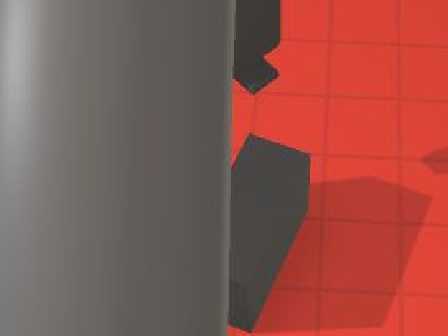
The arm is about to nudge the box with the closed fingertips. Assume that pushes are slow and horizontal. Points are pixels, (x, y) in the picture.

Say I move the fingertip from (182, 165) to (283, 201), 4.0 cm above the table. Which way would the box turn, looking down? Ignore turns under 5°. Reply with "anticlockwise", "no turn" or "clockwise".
clockwise
